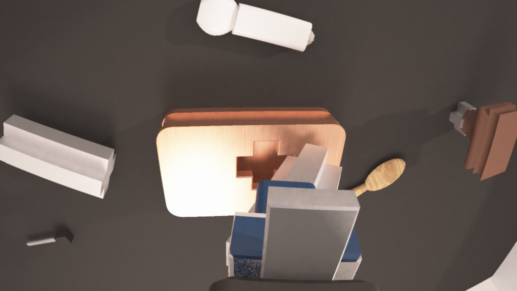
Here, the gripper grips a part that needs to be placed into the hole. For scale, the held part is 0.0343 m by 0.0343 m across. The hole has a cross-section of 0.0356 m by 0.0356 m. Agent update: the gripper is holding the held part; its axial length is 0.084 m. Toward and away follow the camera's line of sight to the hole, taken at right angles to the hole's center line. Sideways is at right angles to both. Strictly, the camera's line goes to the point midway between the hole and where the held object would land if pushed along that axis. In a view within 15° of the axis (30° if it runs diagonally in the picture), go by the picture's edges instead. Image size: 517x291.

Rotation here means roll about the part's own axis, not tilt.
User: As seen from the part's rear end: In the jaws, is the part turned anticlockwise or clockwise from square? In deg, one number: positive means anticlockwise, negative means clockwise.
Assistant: 1
